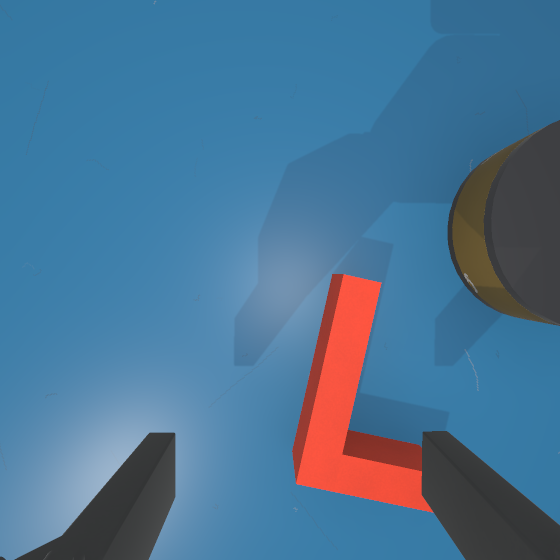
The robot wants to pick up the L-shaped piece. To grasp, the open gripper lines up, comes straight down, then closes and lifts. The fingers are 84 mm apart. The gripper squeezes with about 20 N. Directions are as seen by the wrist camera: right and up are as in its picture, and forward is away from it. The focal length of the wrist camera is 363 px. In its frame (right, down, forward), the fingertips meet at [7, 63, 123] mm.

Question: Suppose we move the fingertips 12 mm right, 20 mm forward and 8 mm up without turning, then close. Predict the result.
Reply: The fingers miss it, and close on air.
